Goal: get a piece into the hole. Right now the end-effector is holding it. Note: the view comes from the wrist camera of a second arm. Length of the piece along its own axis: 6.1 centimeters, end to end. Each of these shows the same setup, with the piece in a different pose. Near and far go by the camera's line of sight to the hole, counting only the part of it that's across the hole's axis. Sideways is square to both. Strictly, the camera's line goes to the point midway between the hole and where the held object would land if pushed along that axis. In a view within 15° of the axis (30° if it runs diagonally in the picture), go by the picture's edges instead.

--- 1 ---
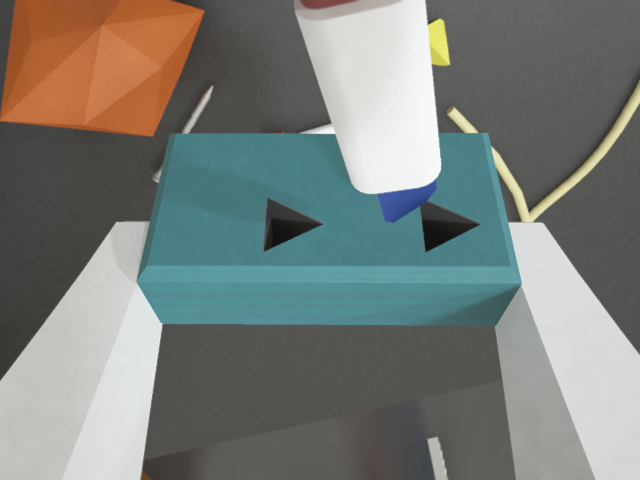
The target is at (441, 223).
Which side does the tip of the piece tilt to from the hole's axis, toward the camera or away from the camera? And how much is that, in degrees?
Away, 6°

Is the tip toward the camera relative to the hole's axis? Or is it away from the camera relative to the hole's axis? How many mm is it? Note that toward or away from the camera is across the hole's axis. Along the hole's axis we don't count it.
Toward, 4.3 mm

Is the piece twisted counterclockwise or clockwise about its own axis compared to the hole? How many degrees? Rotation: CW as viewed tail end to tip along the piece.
0°
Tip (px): (403, 205)
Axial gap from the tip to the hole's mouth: 7.7 mm

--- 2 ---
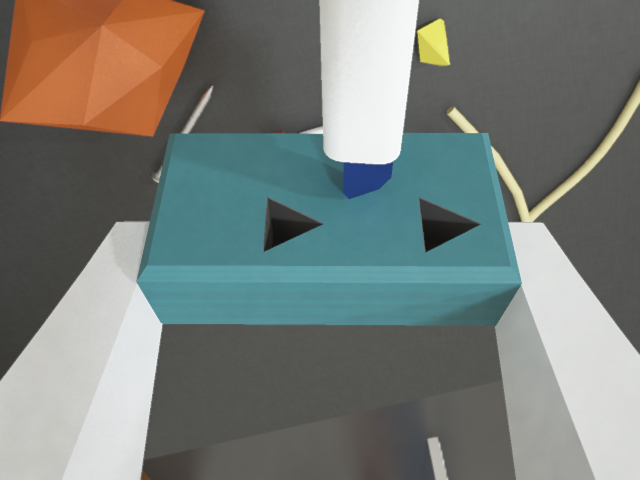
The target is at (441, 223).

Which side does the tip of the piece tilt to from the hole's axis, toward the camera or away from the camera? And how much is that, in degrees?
Toward, 4°

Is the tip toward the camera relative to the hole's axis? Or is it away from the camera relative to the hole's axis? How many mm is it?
Away, 3.9 mm

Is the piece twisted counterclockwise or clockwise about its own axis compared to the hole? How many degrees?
Clockwise, 6°
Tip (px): (360, 187)
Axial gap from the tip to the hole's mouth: 0.4 mm

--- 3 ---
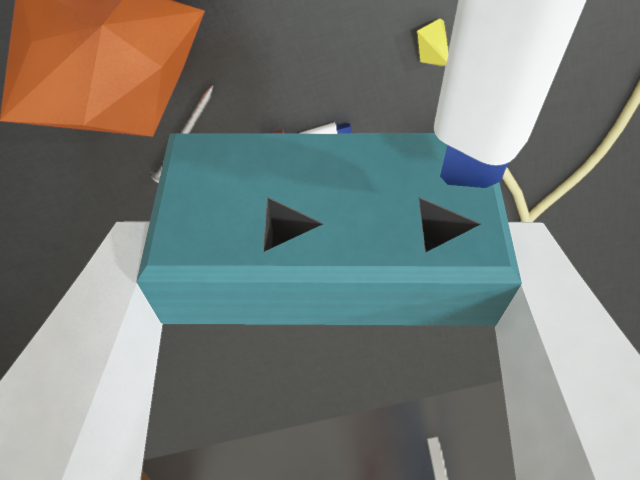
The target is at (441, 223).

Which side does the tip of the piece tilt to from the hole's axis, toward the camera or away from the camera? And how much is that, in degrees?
Away, 2°

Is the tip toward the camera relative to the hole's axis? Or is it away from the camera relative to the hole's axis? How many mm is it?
Away, 3.2 mm

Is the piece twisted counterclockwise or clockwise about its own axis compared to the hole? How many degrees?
Clockwise, 38°
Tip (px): (466, 178)
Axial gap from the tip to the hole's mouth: 7.6 mm

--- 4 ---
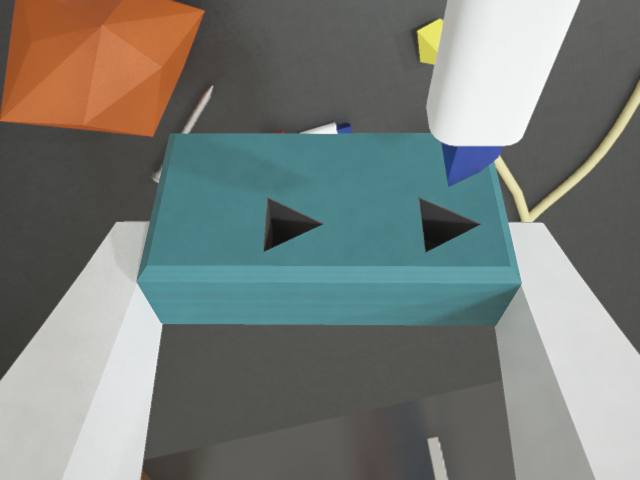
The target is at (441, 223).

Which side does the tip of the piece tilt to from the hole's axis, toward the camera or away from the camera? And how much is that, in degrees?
0°

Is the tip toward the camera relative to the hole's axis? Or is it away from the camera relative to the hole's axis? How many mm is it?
0.0 mm

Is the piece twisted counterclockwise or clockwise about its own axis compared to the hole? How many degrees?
0°
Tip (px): (457, 171)
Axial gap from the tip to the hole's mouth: 11.8 mm

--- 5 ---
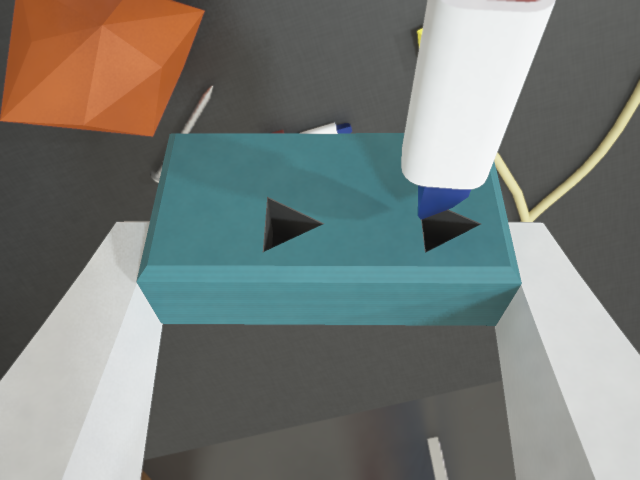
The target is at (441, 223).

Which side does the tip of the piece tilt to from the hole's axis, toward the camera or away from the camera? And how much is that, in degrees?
0°

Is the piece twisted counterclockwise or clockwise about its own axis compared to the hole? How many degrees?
Clockwise, 6°
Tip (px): (431, 206)
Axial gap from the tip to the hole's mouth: 4.2 mm

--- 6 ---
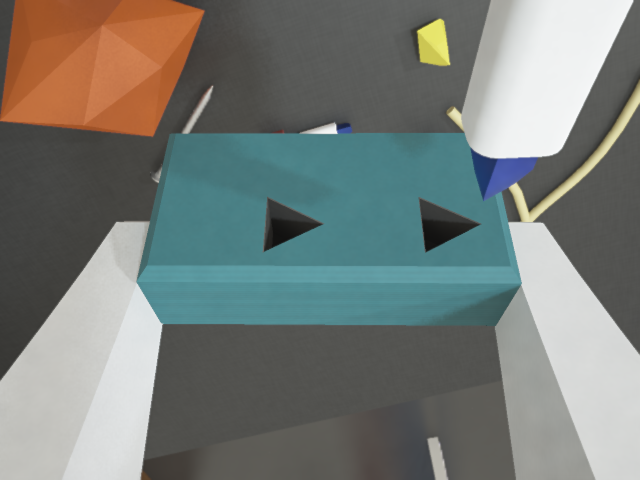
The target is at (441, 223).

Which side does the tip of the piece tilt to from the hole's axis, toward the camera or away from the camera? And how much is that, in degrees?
Toward, 2°

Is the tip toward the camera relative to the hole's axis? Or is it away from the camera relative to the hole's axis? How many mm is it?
Toward, 0.7 mm

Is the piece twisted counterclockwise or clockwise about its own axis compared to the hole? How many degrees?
Counterclockwise, 3°
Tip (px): (490, 185)
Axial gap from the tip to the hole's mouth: 11.8 mm

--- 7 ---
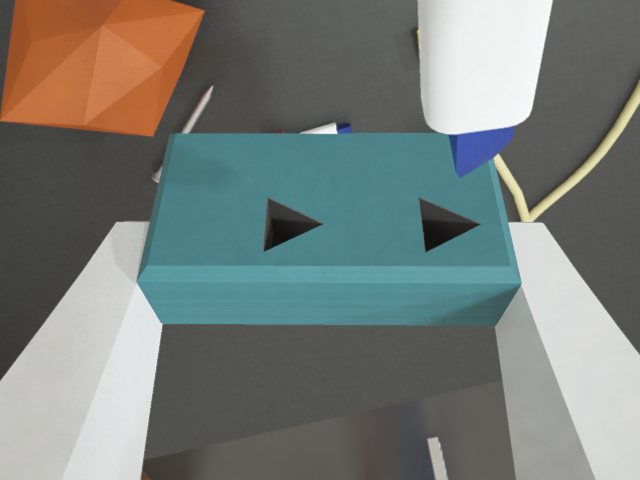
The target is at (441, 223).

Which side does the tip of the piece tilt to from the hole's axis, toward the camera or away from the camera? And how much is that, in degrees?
Away, 4°

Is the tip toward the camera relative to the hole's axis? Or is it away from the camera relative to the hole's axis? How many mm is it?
Toward, 2.5 mm

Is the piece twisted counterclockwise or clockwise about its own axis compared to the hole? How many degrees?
Counterclockwise, 1°
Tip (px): (469, 159)
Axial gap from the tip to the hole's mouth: 17.1 mm

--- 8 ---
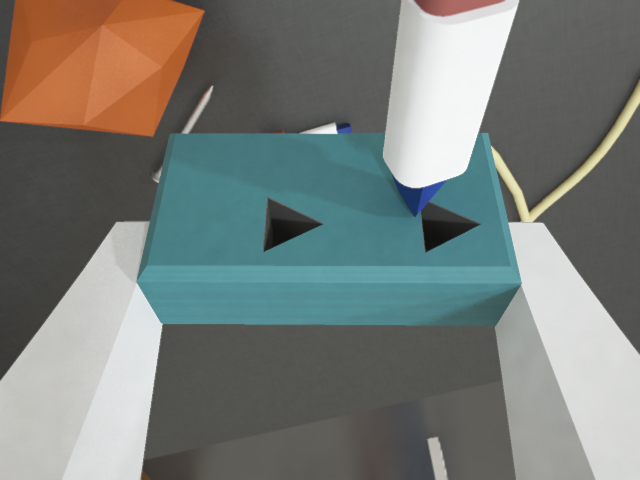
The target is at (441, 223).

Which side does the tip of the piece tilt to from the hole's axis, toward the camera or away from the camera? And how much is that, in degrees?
Toward, 1°

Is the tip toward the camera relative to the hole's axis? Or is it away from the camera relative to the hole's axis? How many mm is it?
Away, 2.7 mm

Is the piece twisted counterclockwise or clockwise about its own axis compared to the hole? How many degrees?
Counterclockwise, 22°
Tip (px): (415, 202)
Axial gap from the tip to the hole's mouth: 0.2 mm
